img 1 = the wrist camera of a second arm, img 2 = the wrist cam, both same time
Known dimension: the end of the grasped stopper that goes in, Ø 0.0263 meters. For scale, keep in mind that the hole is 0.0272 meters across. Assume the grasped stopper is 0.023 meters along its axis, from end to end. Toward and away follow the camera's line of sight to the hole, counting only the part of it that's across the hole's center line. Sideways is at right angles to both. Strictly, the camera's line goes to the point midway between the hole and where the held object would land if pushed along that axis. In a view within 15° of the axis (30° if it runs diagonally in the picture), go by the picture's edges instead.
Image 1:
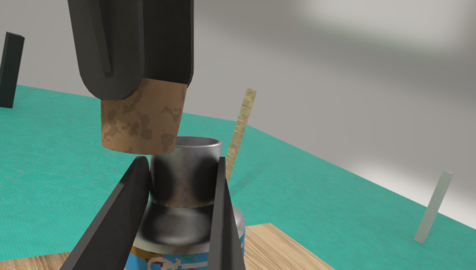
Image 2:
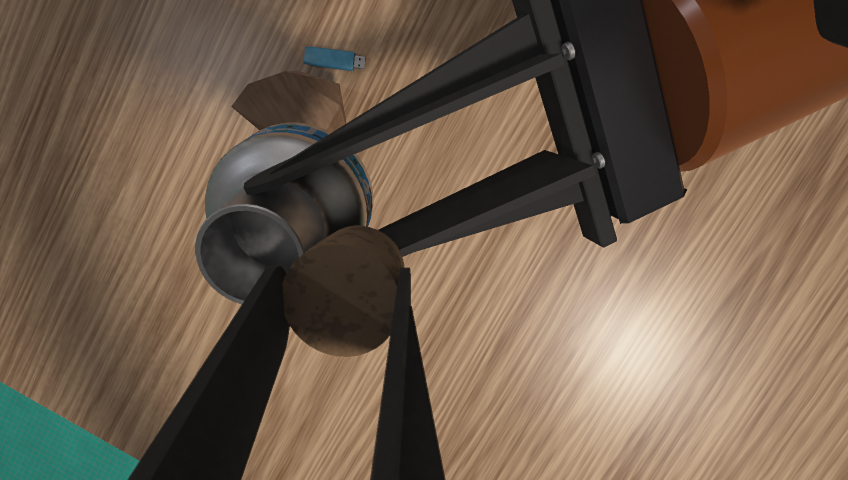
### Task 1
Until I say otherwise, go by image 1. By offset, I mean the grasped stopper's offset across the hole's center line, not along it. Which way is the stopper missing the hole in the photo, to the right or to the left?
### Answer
It's missing it to the left.
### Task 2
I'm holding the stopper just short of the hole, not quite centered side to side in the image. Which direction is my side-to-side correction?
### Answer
Rightward.
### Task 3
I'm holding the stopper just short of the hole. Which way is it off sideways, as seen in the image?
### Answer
Left.
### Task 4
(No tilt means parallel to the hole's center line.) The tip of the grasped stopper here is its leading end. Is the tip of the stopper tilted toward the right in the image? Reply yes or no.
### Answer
no
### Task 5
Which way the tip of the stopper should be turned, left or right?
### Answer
It should be turned to the right.
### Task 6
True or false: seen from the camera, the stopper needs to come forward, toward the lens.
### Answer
False
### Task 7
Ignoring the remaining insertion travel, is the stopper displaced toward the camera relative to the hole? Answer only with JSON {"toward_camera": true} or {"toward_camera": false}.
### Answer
{"toward_camera": true}
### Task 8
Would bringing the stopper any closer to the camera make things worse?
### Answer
Yes
